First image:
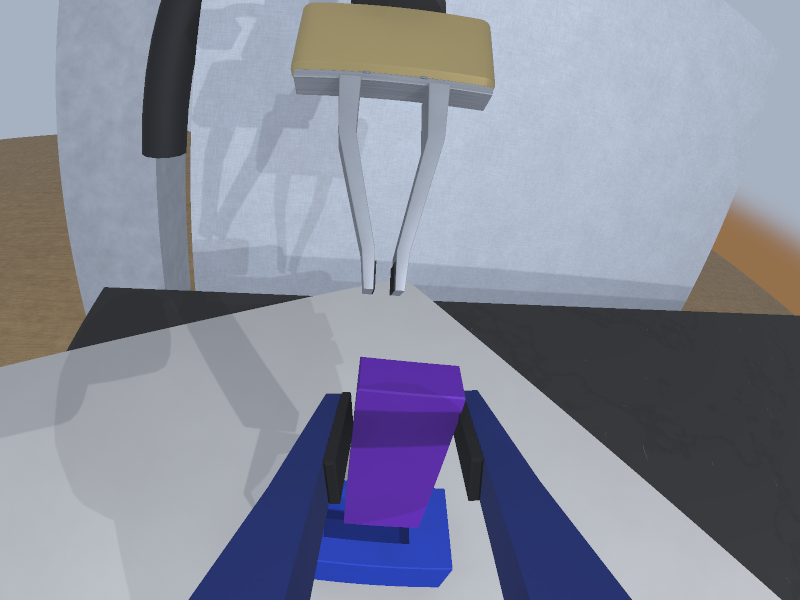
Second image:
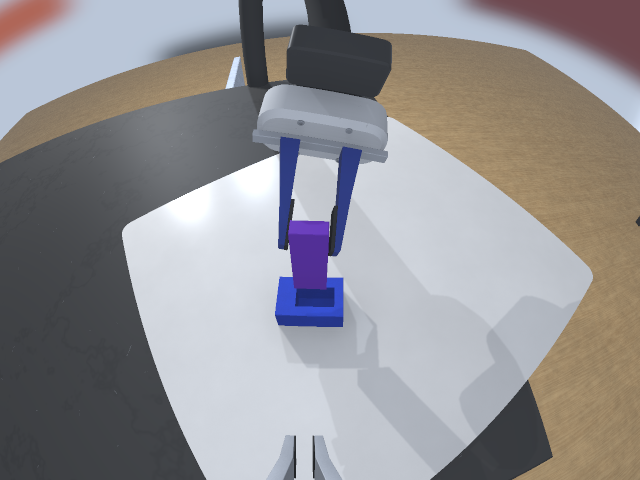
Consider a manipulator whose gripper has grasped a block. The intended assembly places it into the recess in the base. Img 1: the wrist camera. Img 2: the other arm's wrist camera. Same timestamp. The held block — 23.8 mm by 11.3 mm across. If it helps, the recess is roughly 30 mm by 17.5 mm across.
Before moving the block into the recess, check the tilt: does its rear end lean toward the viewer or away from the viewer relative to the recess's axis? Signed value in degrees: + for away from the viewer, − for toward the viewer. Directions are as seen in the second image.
0

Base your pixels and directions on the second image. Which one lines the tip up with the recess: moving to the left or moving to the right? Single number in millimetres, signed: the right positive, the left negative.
+2

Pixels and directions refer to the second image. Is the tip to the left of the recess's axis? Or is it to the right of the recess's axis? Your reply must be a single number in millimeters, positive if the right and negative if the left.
-2

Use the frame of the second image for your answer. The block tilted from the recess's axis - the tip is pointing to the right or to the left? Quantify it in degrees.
left, 2°

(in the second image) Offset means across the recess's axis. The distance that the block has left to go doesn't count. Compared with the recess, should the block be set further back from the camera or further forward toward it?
Further forward
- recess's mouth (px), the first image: (367, 520)
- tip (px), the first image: (381, 511)
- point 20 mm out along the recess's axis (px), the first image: (375, 492)
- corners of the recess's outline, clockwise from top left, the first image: (327, 495), (407, 503), (409, 544), (323, 536)
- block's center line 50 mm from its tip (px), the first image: (403, 412)
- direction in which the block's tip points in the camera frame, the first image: [-0.14, 0.84, 0.52]
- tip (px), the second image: (310, 282)
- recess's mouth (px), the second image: (315, 296)
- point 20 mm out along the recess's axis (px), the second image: (313, 283)
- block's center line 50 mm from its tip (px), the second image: (309, 240)
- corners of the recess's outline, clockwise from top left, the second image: (296, 286), (334, 287), (334, 307), (295, 306)
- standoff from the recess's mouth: 14 mm
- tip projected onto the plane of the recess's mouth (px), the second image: (311, 292)
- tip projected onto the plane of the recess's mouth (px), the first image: (375, 530)

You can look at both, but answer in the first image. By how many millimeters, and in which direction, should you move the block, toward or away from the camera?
3 mm away from the camera
